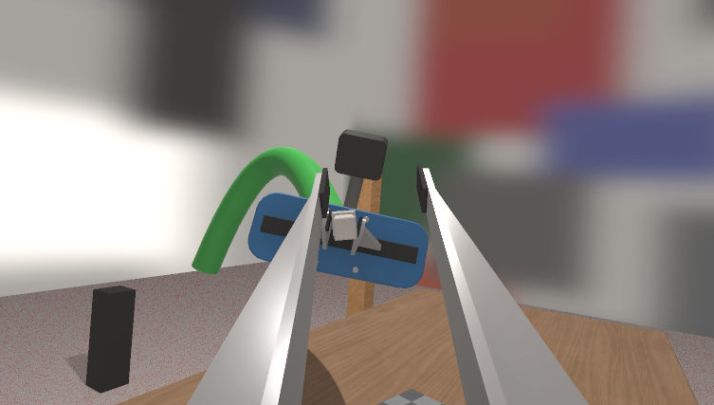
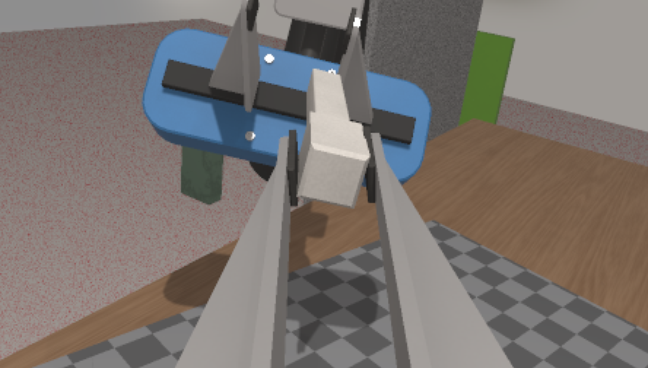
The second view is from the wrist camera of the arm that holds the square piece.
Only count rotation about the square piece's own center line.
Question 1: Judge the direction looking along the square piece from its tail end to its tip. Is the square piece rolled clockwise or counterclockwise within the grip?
Clockwise
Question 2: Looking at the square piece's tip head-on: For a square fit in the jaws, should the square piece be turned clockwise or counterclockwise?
Clockwise
